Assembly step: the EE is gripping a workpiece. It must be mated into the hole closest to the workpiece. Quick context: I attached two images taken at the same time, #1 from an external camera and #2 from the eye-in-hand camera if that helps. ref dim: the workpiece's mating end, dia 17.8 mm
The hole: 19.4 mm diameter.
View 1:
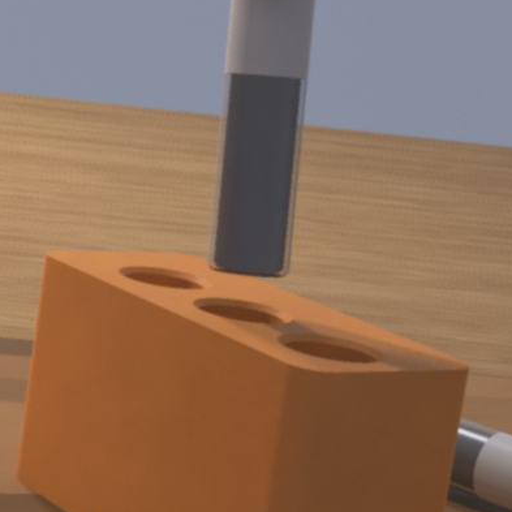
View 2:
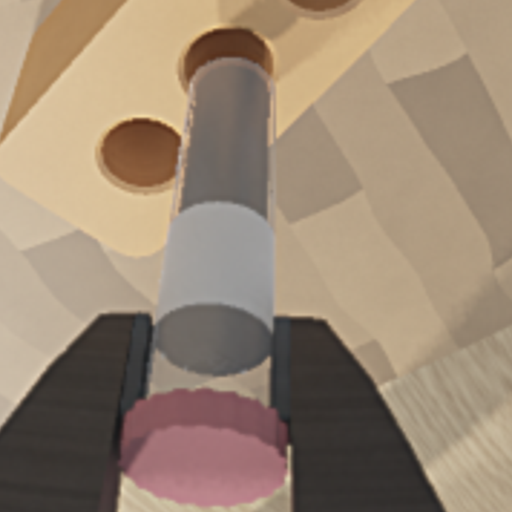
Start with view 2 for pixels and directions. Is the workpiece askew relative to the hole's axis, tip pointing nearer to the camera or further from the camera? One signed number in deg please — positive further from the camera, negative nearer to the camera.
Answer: -4
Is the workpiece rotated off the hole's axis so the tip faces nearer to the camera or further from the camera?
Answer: nearer
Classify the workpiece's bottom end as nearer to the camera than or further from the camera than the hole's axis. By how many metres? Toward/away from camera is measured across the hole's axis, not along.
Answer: further, 0.0001 m
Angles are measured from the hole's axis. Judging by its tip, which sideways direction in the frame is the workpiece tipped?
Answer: Right
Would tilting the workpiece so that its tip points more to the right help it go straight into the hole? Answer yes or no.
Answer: no
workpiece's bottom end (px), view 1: [247, 272]
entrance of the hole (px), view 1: [242, 310]
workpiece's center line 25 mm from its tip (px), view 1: [258, 160]
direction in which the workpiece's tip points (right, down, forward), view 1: [-0.09, 1.00, 0.04]
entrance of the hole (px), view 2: [228, 69]
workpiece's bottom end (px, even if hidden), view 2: [233, 90]
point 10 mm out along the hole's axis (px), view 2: [230, 94]
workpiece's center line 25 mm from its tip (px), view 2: [226, 169]
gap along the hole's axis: 0.0087 m
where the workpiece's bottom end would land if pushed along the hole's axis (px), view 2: [231, 69]
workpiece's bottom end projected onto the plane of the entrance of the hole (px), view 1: [241, 310]
